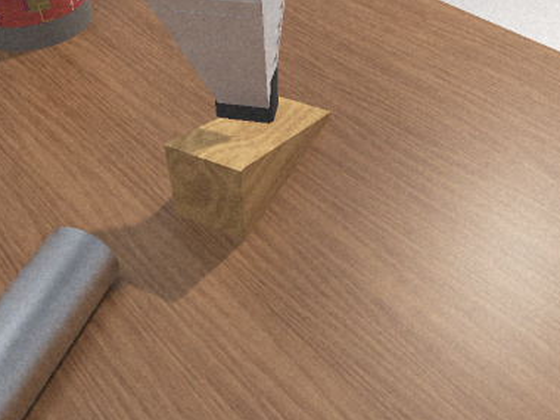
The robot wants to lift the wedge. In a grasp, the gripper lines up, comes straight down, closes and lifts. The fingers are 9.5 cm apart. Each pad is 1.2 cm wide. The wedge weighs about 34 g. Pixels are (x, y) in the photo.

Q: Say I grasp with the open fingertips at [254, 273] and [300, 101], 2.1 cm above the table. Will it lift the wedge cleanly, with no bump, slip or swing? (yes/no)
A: no
